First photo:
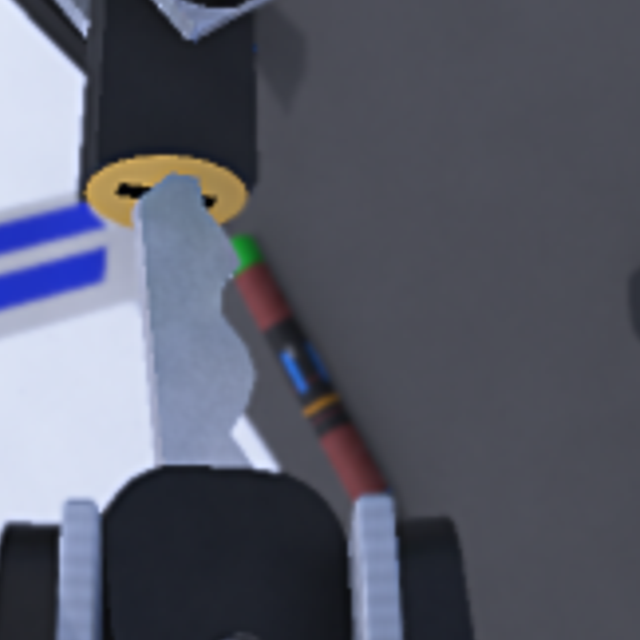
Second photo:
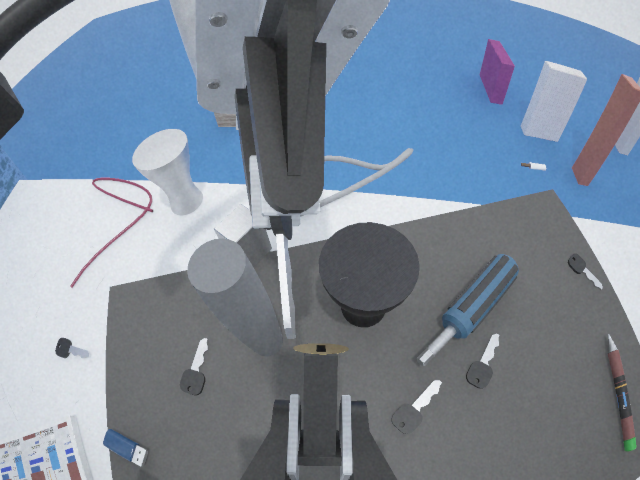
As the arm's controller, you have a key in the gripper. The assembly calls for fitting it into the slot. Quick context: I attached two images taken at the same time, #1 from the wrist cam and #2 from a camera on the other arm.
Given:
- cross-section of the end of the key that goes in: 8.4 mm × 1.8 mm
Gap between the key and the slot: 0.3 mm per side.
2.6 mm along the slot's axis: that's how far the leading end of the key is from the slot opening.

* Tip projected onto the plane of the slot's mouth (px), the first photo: (181, 153)
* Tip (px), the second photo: (291, 338)
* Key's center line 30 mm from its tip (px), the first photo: (219, 518)
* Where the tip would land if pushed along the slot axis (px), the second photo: (291, 348)
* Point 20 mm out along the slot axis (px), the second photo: (322, 271)
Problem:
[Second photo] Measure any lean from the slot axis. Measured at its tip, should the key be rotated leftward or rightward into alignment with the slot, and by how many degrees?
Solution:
Leftward, 6°
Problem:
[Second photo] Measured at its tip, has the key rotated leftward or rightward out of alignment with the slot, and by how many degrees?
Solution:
Rightward, 6°
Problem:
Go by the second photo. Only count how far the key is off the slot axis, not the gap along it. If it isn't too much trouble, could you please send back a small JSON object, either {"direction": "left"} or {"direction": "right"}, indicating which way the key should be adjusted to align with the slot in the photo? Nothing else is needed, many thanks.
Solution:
{"direction": "right"}
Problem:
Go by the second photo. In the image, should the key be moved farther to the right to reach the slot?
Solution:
Yes
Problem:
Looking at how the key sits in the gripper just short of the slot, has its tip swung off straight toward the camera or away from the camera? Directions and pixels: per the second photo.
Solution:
Its tip has swung 4° toward the camera.
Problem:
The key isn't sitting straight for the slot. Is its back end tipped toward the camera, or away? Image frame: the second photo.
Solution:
Away
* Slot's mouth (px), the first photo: (166, 195)
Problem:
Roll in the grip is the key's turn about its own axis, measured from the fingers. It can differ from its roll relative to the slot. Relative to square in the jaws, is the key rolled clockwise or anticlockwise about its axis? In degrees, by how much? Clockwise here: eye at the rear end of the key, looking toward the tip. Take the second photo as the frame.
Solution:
Clockwise, 22°
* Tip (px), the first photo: (180, 180)
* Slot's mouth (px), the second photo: (321, 348)
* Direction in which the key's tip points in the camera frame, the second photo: [0.10, 0.98, -0.20]
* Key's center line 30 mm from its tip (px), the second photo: (281, 224)
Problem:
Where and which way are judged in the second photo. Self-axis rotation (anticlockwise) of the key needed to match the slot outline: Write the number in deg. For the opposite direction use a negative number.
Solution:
5
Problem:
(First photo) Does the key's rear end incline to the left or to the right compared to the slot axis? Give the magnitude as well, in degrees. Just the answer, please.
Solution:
Right, 6°
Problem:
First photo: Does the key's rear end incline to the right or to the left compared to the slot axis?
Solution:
Right
